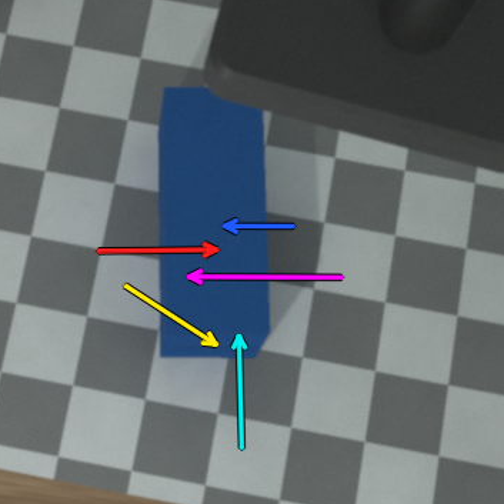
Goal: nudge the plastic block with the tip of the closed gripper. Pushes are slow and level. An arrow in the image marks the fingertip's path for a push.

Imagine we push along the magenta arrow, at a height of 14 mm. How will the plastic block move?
It slides, and turns clockwise by about 30° (seen from above).
